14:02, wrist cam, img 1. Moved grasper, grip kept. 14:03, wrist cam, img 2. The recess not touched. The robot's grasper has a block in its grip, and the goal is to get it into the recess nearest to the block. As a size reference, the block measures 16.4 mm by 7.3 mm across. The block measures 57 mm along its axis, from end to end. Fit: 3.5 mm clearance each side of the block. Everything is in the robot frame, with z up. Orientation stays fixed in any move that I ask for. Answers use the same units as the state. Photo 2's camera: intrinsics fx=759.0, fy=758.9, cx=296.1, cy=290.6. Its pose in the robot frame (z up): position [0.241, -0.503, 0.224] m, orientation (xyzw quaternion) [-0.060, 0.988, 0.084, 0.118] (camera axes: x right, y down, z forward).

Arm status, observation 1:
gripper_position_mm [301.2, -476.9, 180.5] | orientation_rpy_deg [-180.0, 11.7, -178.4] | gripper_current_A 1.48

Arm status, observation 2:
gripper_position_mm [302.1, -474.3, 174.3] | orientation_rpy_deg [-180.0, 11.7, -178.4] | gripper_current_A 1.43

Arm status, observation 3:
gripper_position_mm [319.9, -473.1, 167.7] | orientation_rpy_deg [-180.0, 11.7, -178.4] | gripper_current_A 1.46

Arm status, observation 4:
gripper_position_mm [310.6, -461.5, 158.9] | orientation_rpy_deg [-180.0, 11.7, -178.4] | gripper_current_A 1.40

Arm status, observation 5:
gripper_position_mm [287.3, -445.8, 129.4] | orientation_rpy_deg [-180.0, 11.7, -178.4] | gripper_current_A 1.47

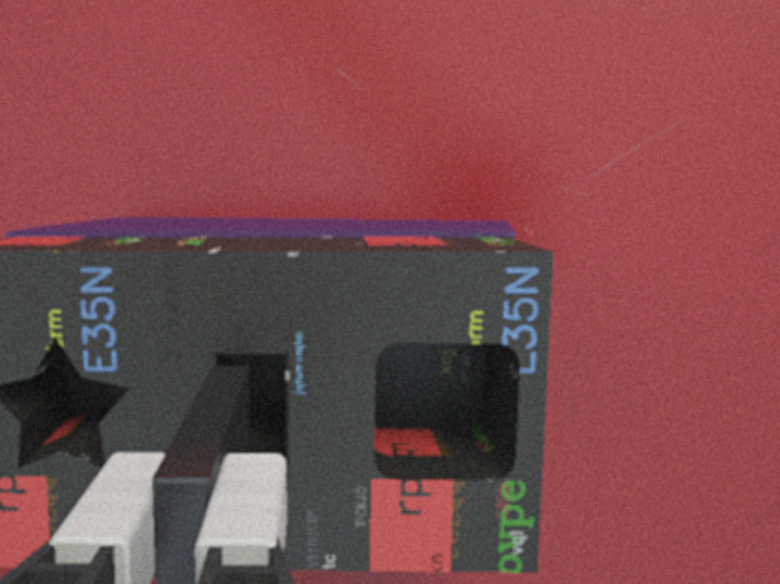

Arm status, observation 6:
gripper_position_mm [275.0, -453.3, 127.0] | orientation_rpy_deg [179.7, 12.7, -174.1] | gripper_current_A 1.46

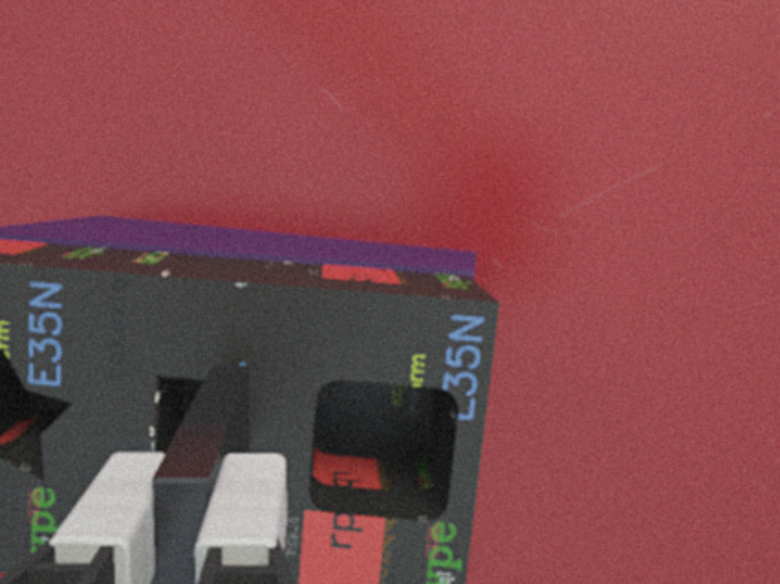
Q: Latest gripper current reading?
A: 1.46 A

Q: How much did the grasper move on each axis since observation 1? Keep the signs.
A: [-26.2, 23.6, -53.5]

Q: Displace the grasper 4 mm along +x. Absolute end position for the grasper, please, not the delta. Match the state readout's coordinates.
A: [279.0, -453.3, 127.0]
